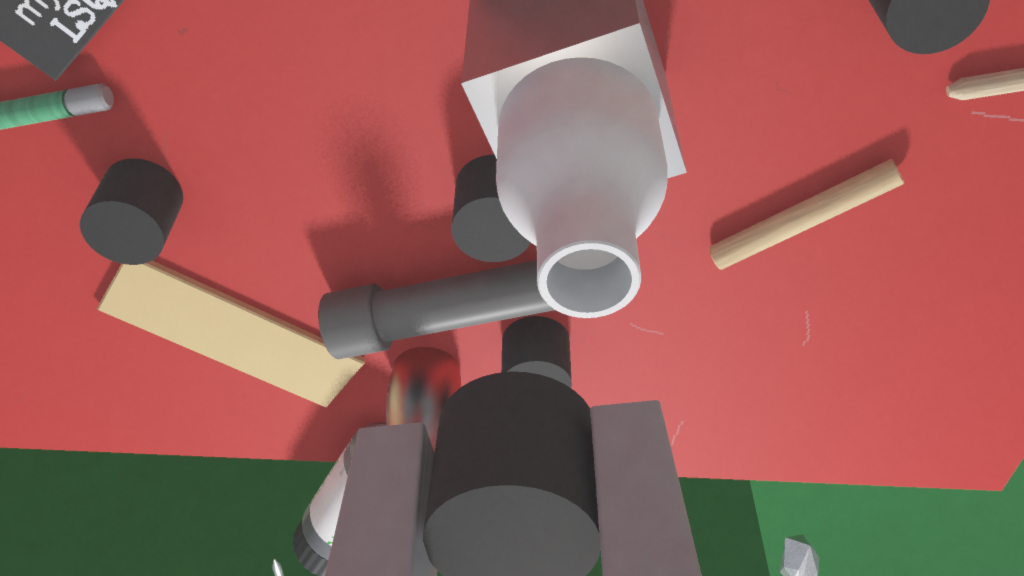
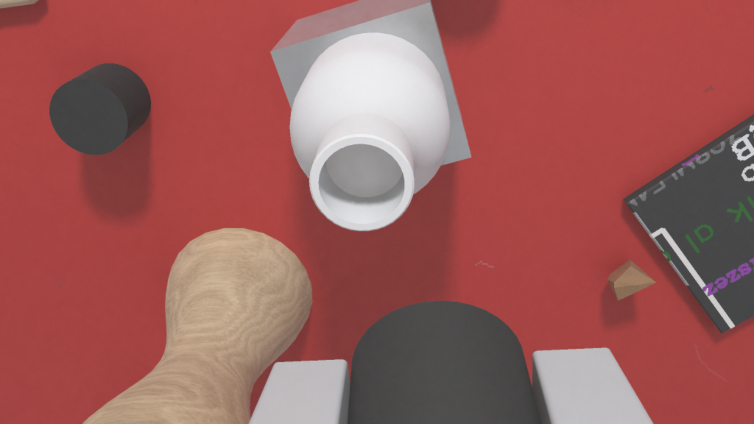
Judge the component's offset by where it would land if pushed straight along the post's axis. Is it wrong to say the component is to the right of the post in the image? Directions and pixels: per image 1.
Yes
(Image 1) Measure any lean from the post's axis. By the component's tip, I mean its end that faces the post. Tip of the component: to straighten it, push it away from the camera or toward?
Toward
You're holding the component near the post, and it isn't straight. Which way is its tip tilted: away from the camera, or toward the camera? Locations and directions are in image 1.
away
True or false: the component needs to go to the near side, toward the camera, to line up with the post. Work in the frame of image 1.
False
